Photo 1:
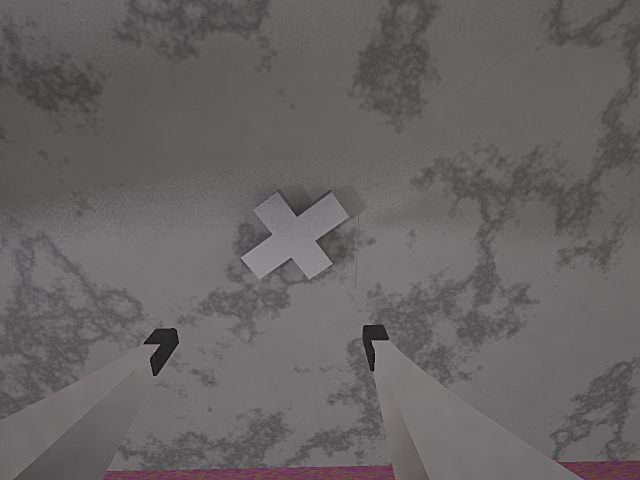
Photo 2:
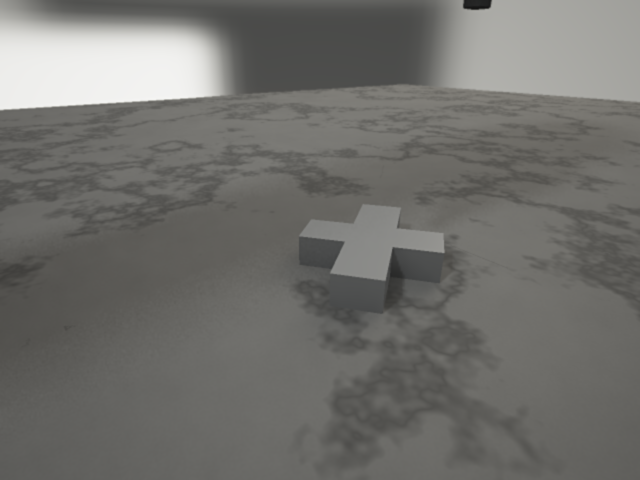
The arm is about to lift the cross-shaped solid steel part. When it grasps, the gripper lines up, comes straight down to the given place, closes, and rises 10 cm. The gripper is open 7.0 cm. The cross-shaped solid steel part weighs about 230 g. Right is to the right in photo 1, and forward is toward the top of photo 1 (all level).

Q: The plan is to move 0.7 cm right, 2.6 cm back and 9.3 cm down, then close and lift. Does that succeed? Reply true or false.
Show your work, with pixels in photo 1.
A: Open fingertips: [250, 286] and [349, 284]
Their height above the table: 0.5 cm
Way in: clear.
Between the pads: nothing. They close 0.6 cm to the side of it.
Answer: false

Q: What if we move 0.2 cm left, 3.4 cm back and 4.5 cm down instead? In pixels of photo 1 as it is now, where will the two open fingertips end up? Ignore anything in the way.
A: [219, 337] and [344, 335]

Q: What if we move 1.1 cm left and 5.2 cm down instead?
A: [198, 277] and [326, 275]

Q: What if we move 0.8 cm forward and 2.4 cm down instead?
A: [199, 287] and [354, 285]

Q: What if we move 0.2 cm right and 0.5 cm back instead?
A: [185, 345] and [367, 342]

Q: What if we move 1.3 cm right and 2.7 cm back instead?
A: [220, 392] and [390, 388]

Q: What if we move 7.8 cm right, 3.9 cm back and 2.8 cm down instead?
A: [364, 364] and [498, 361]

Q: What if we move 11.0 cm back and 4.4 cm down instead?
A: [233, 441] and [344, 438]

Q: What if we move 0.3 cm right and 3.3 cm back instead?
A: [197, 402] and [366, 398]
